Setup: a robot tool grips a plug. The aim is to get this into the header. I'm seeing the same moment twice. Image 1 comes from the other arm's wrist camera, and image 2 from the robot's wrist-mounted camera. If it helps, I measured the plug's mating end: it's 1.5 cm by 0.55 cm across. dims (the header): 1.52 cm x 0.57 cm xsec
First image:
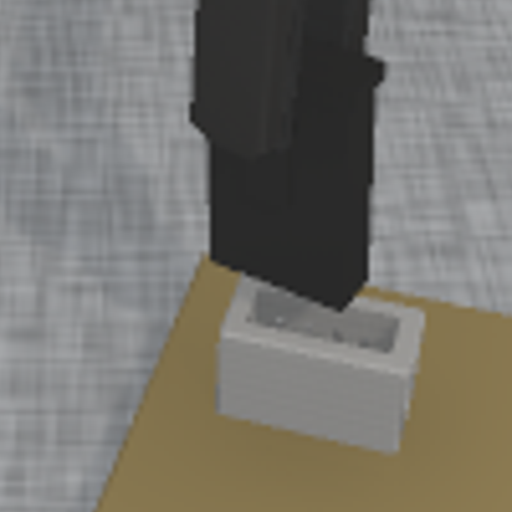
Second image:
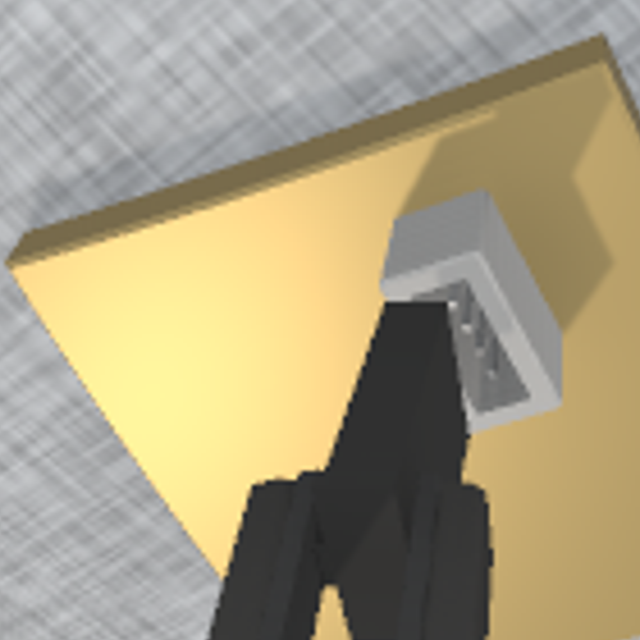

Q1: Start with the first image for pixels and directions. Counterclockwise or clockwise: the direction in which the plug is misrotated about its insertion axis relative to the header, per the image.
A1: clockwise
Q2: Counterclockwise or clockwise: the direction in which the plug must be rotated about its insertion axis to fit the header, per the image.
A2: counterclockwise
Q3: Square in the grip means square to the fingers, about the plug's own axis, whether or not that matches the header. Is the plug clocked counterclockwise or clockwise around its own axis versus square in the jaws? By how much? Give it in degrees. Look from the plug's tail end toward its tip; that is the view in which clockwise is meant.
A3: 4° counterclockwise
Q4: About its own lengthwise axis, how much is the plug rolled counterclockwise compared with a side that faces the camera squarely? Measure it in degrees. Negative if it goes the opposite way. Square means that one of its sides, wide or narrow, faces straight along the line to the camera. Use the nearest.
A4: -29
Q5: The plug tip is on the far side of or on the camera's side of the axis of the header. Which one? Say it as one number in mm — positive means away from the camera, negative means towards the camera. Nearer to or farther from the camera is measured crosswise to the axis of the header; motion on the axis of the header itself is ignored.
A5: -1.4
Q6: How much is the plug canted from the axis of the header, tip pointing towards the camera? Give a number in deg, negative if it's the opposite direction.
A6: -2
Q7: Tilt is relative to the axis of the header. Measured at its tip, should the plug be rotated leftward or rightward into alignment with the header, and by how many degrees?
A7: Leftward, 4°
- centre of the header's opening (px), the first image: [323, 319]
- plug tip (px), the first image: [288, 273]
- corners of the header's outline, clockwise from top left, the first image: [258, 287], [401, 317], [391, 354], [245, 322]
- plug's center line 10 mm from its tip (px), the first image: [288, 197]
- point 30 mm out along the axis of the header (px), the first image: [351, 82]
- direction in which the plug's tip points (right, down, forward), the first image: [0.08, 0.76, 0.64]
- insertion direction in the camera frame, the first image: [0.01, 0.78, 0.63]
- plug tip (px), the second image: [428, 370]
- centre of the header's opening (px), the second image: [471, 349]
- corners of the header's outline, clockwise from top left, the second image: [409, 296], [465, 278], [532, 398], [477, 414]
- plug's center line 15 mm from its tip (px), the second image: [399, 472]
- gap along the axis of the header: 7.1 mm
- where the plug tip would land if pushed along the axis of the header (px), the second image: [435, 325]
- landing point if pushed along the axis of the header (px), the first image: [283, 324]
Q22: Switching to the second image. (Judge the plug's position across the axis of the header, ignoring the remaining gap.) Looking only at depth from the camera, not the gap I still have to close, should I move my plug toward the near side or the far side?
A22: Toward the far side.
